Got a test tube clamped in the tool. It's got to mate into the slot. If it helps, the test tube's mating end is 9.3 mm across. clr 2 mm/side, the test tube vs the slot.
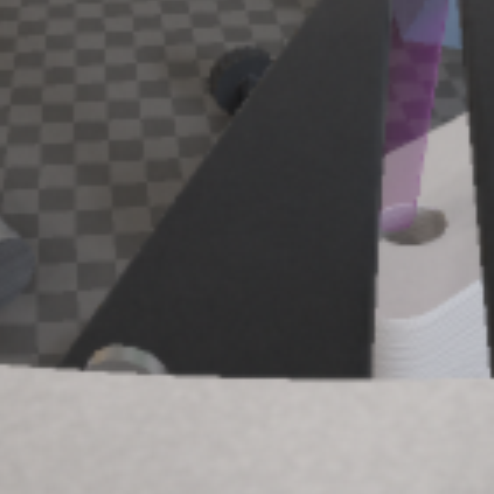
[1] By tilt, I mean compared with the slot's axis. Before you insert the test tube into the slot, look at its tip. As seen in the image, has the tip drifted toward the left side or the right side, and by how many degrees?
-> The left side, 8 degrees
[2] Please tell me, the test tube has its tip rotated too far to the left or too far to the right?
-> Too far to the left.
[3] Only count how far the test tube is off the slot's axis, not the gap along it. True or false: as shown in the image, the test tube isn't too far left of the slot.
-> False
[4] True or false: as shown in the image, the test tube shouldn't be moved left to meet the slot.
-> True
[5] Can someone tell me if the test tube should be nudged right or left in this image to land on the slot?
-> It should be nudged right.
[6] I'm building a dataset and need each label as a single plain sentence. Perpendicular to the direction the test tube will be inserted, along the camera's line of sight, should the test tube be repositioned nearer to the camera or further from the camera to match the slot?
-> It should be repositioned further from the camera.
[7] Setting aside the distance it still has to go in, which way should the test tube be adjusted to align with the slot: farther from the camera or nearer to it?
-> Farther
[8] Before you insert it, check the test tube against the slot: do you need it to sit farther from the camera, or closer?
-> Farther
